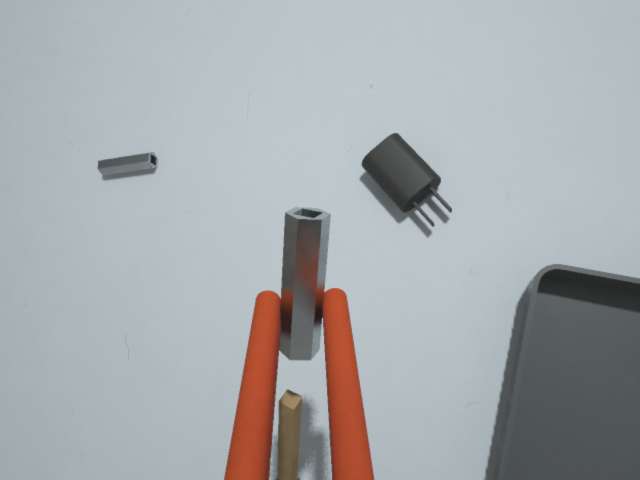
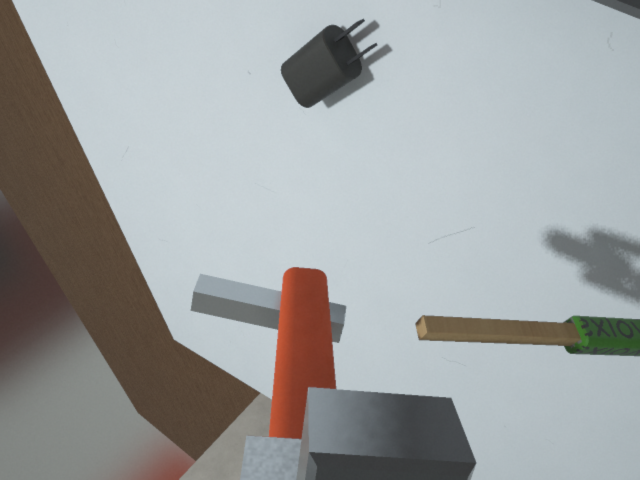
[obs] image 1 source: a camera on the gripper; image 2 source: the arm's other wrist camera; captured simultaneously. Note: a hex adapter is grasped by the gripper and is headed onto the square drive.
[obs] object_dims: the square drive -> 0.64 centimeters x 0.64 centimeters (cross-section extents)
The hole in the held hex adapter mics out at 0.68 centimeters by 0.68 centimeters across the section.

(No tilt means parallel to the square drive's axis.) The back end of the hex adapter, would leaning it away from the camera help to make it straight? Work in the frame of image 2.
No

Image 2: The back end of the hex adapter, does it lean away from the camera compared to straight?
Yes

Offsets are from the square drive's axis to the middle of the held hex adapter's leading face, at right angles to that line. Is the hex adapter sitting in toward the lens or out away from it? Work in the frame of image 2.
in

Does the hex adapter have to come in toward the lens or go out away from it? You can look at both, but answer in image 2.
out

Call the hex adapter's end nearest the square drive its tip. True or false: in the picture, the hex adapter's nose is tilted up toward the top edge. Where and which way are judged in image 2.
False

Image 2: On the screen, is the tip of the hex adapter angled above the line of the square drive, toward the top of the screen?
No

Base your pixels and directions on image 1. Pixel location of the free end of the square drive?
(290, 399)

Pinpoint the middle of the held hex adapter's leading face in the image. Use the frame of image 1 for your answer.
(298, 350)

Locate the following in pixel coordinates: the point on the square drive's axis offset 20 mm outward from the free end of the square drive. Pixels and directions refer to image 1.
(291, 360)

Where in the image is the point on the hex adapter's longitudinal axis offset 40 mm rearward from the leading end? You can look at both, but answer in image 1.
(306, 230)

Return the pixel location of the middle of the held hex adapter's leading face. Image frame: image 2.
(341, 324)

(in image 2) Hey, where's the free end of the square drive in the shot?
(420, 327)

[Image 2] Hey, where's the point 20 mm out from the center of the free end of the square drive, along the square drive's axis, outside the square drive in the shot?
(363, 325)

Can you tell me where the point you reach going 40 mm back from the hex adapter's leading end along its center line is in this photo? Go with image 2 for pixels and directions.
(213, 296)

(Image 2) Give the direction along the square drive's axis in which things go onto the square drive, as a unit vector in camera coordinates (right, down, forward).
[0.97, 0.09, 0.24]

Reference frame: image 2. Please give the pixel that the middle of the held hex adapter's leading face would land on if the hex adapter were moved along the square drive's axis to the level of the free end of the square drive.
(426, 328)

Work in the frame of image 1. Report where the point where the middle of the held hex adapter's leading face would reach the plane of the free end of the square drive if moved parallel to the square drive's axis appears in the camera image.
(296, 406)
